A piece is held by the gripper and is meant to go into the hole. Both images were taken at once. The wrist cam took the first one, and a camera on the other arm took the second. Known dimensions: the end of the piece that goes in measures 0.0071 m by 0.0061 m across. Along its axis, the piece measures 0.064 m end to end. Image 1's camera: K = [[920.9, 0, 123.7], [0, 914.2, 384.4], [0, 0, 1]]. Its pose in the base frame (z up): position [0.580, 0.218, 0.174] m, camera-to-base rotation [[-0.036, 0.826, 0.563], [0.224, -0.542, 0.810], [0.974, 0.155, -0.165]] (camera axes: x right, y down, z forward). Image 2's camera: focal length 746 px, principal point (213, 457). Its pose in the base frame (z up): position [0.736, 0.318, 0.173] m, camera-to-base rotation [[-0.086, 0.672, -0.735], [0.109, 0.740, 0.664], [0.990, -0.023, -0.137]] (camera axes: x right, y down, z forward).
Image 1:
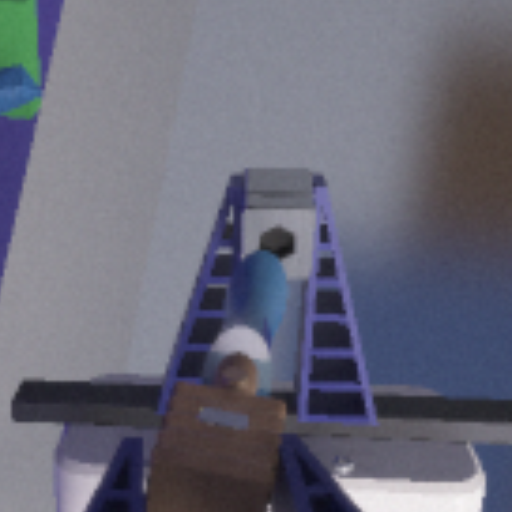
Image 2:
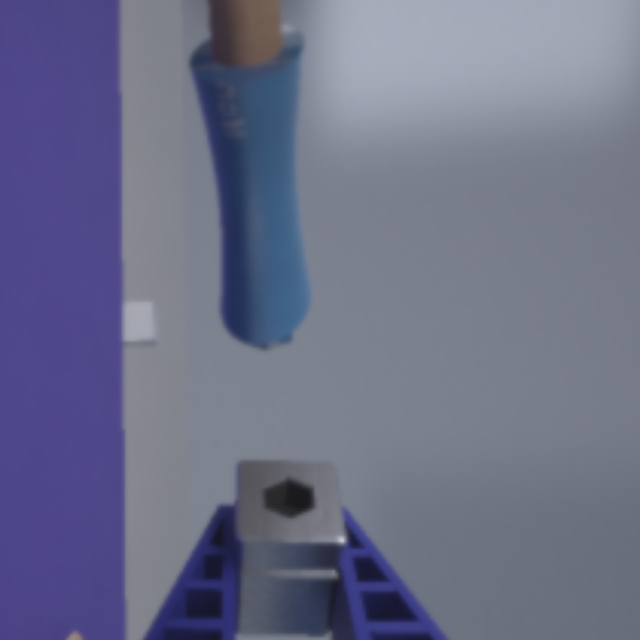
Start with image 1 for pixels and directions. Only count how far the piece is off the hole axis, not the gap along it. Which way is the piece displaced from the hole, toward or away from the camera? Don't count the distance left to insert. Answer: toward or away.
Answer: toward
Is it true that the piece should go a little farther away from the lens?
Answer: Yes
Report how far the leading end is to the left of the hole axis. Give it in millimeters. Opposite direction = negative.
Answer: 3.7
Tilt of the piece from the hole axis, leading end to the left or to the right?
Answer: right
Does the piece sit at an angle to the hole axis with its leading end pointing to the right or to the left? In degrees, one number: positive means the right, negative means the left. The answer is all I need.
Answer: 6
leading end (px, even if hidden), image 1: (258, 287)
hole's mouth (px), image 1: (277, 244)
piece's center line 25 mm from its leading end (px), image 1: (241, 358)
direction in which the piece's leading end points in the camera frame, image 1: [0.23, -0.55, 0.81]
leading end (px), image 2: (268, 335)
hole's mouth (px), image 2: (288, 497)
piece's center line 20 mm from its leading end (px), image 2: (256, 175)
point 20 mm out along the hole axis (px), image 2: (299, 384)
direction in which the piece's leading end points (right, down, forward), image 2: [0.11, 0.74, 0.67]
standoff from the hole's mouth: 25.1 mm
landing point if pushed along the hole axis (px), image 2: (260, 481)
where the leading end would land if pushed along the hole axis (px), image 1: (258, 230)
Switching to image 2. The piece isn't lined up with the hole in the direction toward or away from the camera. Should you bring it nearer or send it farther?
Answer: Nearer
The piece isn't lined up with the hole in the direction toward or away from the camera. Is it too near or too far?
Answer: Too far
